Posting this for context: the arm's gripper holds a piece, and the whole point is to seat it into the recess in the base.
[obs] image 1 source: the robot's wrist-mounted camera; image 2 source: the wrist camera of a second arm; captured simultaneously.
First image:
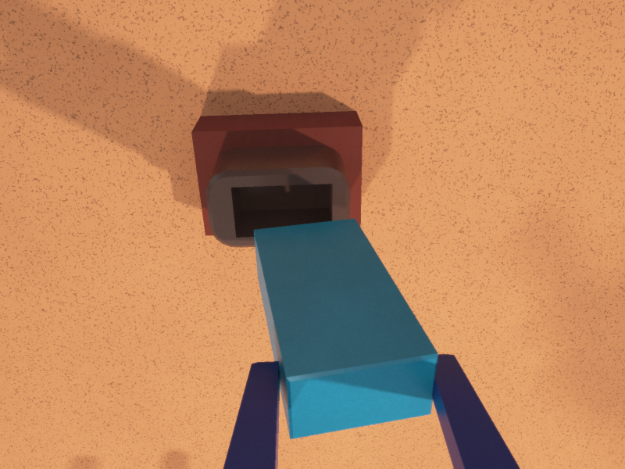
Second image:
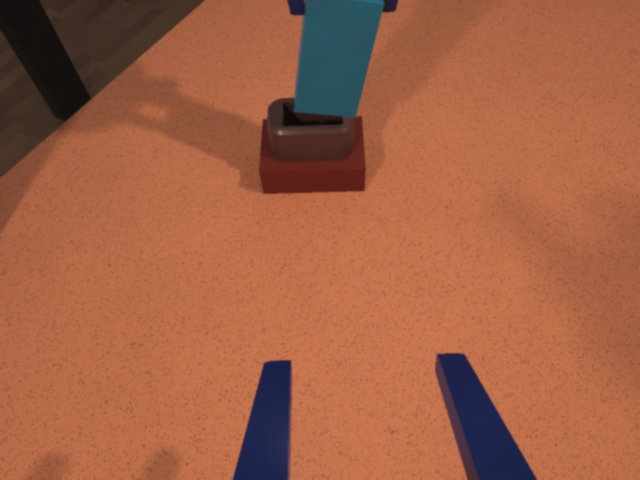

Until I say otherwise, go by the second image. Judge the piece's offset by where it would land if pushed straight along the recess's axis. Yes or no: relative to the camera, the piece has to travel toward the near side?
No
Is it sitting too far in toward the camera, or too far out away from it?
Too far in toward the camera
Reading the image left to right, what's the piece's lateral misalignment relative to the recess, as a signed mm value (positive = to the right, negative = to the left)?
+7.9 mm
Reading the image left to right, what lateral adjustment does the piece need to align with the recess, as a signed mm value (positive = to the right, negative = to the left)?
-7.9 mm
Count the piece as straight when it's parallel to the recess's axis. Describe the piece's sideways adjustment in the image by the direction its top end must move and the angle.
Left, 9.3°
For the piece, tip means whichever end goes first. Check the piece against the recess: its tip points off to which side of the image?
Left
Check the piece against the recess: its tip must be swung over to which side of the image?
Right
